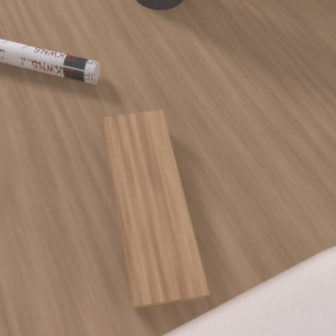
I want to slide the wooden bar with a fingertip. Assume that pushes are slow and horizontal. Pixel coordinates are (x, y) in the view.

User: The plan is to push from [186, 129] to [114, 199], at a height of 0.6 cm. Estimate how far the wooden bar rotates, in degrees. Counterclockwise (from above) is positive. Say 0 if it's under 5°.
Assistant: 37
